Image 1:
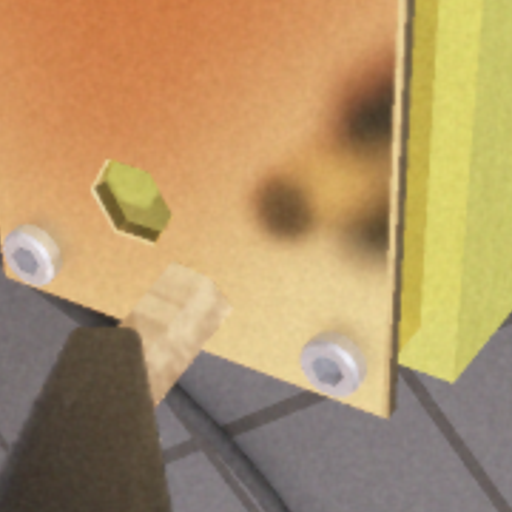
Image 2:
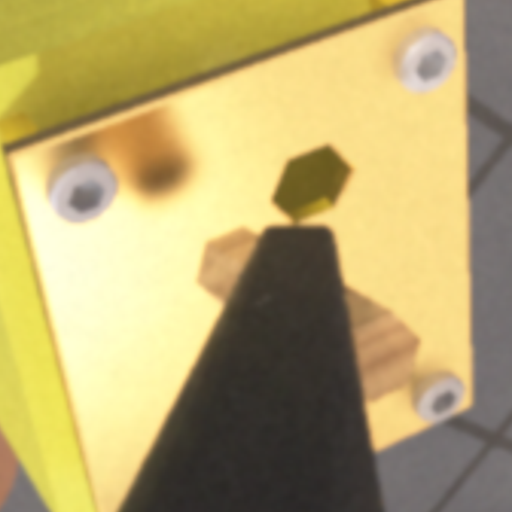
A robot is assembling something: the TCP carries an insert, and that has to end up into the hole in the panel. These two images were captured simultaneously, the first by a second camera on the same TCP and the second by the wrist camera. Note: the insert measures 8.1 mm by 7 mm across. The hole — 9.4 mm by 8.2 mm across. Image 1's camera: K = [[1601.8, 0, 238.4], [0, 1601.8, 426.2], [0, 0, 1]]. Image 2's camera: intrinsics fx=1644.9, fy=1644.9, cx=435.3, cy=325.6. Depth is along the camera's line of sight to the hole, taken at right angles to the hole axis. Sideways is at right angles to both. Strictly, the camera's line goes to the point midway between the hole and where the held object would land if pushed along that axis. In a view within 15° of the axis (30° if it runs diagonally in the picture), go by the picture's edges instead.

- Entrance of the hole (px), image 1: (131, 203)
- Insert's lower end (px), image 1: (199, 290)
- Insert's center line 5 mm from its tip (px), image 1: (168, 328)
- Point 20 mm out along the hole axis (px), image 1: (5, 309)
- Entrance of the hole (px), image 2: (312, 185)
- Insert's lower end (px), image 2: (230, 265)
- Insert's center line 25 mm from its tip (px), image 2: (370, 352)
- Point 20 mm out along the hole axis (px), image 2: (417, 295)
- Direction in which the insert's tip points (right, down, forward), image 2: [-0.56, -0.32, 0.77]
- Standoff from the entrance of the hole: 7.5 mm
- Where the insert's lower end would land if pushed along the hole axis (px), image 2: (195, 223)
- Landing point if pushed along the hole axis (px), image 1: (242, 249)
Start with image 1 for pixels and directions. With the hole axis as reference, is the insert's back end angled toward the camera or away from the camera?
Away
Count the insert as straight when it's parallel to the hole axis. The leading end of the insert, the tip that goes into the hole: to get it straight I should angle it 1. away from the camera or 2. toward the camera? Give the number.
1
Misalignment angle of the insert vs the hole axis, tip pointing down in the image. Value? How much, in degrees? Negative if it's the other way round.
-7
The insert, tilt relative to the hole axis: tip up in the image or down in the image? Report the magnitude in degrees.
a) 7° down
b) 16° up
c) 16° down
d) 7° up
d
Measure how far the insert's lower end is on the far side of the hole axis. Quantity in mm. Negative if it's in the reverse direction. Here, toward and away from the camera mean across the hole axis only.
-7.7
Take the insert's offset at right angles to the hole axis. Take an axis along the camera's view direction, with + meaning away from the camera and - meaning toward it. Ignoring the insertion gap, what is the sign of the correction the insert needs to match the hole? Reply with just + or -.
+
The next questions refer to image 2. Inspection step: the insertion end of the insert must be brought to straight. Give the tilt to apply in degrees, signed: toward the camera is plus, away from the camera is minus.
13°
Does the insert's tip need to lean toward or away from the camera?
It needs to lean toward the camera.
